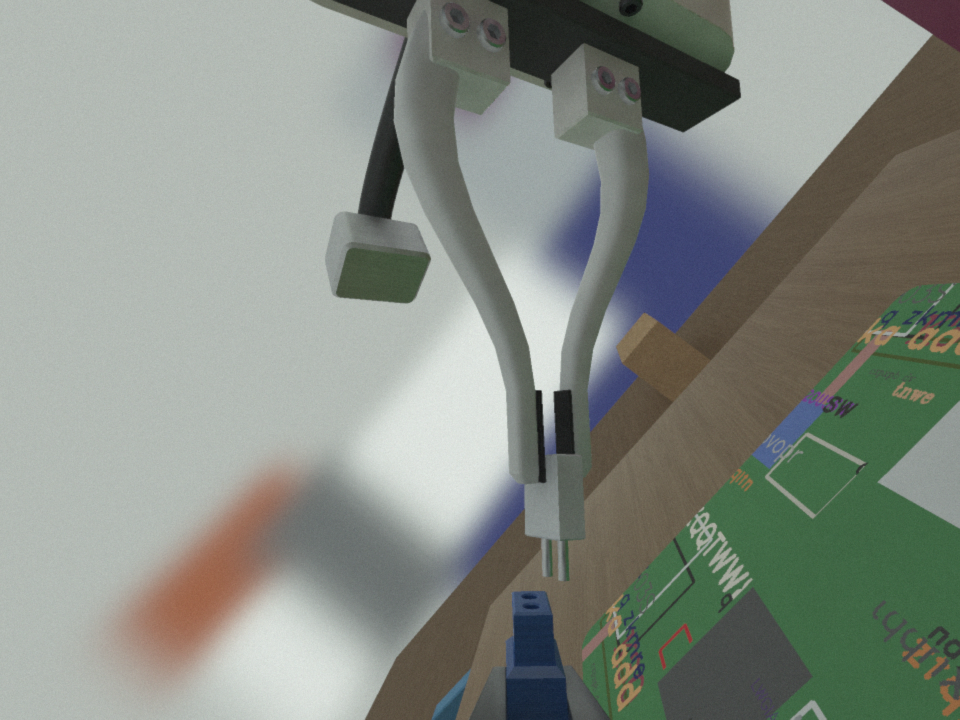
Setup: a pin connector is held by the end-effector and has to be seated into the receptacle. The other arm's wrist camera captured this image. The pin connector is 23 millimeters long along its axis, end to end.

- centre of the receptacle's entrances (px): (530, 600)
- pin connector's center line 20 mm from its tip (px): (552, 470)
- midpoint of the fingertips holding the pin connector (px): (552, 479)
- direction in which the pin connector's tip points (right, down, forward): [0.00, 0.97, -0.25]
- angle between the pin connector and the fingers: 8°
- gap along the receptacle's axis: 2.4 mm
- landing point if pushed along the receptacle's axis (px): (556, 591)
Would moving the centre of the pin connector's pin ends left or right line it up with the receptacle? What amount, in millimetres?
left, 4.8 mm
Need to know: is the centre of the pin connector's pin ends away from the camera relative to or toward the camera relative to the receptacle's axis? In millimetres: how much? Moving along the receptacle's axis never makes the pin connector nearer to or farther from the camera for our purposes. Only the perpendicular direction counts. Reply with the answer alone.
away, 5.2 mm
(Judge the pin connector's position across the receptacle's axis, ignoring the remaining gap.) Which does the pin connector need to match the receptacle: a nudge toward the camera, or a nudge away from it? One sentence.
It needs a nudge toward the camera.
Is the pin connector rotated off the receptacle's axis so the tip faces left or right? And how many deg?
left, 1°
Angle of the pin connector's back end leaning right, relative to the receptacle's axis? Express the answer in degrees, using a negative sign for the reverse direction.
1
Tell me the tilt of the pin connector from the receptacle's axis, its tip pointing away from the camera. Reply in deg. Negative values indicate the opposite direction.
-6
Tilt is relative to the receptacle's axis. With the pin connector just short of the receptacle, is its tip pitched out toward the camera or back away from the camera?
Out toward the camera
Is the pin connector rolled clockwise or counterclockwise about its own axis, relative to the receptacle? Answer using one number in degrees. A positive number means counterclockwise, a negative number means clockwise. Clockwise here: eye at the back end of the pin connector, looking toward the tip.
32
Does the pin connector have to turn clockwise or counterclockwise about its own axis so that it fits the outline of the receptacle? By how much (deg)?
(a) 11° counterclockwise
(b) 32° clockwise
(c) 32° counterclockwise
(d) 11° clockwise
b
